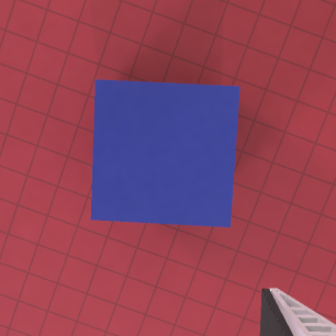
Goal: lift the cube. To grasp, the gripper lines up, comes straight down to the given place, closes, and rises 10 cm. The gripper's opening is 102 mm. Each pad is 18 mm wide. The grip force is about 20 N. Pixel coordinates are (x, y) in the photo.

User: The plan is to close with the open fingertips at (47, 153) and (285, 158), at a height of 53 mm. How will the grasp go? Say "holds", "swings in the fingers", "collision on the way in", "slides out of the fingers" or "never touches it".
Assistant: holds
